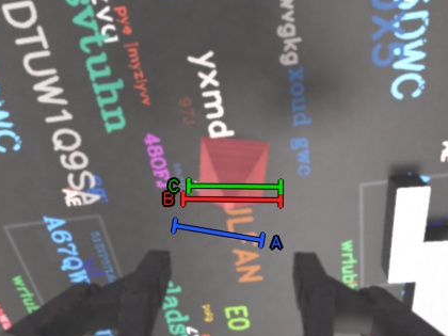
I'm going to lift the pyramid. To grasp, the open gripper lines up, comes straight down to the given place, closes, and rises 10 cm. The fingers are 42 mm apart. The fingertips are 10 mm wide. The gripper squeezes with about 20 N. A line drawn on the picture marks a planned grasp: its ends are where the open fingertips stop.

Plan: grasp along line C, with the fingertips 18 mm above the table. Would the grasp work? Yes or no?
Yes
